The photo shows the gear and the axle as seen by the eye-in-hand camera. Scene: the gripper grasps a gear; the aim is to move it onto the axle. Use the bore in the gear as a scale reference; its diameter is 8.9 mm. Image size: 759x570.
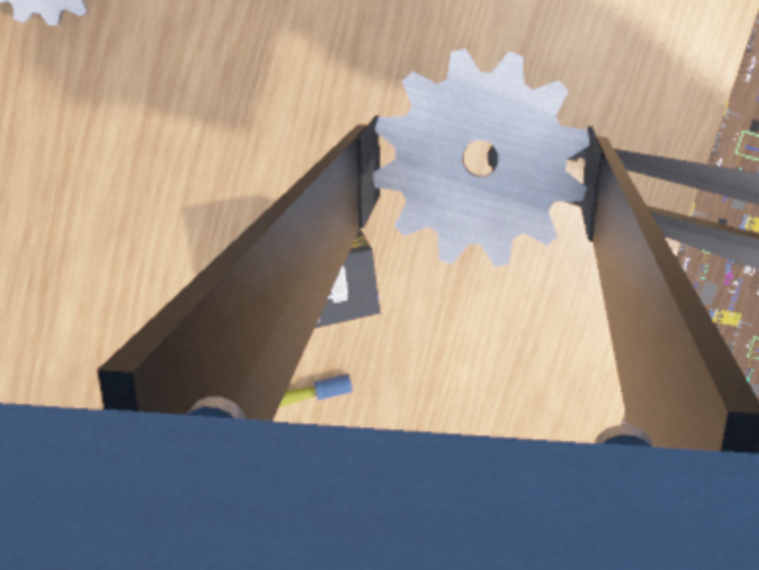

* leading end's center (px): (481, 157)
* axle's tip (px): (499, 156)
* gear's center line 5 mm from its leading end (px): (480, 158)
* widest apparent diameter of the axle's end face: 20 px
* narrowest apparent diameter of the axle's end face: 20 px
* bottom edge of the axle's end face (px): (499, 166)
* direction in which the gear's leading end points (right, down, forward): [0.04, -0.06, 1.00]
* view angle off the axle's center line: 2.5°
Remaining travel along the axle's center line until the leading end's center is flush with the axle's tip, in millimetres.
Can't tell exactly from nearly end-on: about 3 to 23 mm. A look from the side would settle it.
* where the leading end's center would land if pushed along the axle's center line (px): (483, 155)
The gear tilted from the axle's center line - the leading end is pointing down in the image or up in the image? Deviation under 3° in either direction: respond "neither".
neither
